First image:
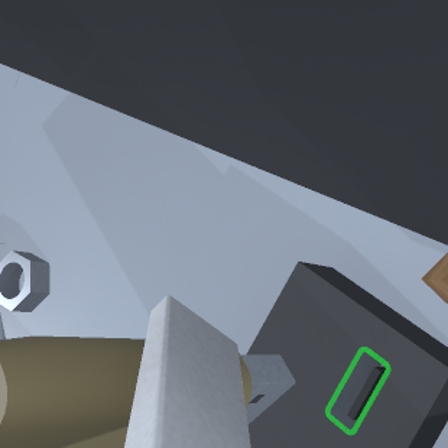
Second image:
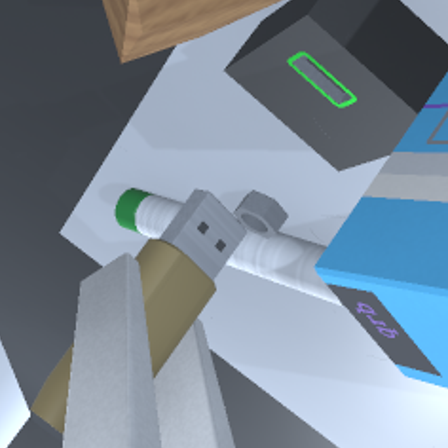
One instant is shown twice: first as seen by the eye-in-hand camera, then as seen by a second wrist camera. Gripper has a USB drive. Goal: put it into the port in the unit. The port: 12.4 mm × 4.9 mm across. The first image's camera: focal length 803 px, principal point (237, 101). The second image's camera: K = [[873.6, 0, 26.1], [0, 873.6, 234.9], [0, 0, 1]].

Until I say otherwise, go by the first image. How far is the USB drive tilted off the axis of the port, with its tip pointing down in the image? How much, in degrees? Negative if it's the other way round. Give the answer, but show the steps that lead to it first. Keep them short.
Tip at (259, 394)
30 mm back along its center line: (105, 403)
If it were straight, that would be at (118, 408)
The difference has a component of 6.5 px up in the image
At about 9.84 px/mm, that's 6.5 / 9.84 = 0.7 mm
Its rear end leans asin(0.7 / 30) = 1° that way, so its tip points down in the image
So: 1
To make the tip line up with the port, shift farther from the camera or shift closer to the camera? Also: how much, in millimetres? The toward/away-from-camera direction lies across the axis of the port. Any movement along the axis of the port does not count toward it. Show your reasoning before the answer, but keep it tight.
The first image: tip at (259, 394), port at (357, 390)
The second image: tip at (221, 210), port at (321, 80)
Let g be the gap along the axis, d the offset away from the first image's camera, and s the offset downward in the first image
s ≈ -1.0 mm
In the first image it looks 13.4 mm out along the axis: 0.4 g + 0.91 d + 0.01 s = 13.4
In the second image it looks 28.0 mm out along the axis: 0.85 g + 0.47 d - 0.23 s = 28.0
Solving: g = 32.4 mm, d = 0.5 mm
So: 0.5 mm closer
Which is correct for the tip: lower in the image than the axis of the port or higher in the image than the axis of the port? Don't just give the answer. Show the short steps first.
Tip at (259, 394), port at (357, 390)
Gap along the axis ≈ 32.4 mm
Pushed straight in, it lands at (354, 384)
Its miss has a component of 6.3 px up in the image
Scale that way ≈ 6.26 px/mm
Offset = 6.3 / 6.26 = 1.0 mm
So: Higher
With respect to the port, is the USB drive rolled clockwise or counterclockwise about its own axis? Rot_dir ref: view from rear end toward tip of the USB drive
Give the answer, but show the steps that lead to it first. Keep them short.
Across its tip, its midline runs from (251, 380) to (267, 408)
Matched to the port, that would run from (248, 384) to (270, 404)
So it's rolled about 20° clockwise
So: Clockwise
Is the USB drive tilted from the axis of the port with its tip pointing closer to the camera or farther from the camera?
Closer
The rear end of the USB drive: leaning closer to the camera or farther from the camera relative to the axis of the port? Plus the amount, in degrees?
4 degrees farther
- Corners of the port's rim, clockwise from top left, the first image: (363, 350), (386, 367), (351, 430), (329, 412)
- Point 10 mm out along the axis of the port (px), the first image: (332, 393)
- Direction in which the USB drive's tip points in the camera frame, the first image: [0.58, 0.25, 0.78]
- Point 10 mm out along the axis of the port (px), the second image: (293, 119)
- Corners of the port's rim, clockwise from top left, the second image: (291, 62), (304, 54), (353, 98), (338, 104)
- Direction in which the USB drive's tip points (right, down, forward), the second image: [0.60, -0.79, 0.16]
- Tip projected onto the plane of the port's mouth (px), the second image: (317, 79)
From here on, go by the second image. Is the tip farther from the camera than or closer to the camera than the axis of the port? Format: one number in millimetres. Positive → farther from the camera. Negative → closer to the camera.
0.8
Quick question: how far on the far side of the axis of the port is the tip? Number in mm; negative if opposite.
0.8
